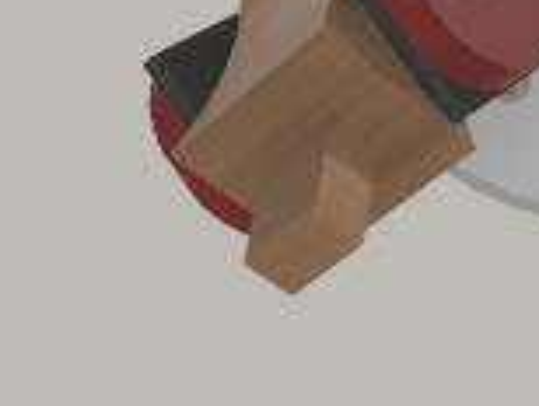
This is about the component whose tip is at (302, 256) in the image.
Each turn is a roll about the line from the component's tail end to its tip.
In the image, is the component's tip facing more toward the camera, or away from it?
toward
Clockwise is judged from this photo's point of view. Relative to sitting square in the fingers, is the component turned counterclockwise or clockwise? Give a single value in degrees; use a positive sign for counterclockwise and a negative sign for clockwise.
2
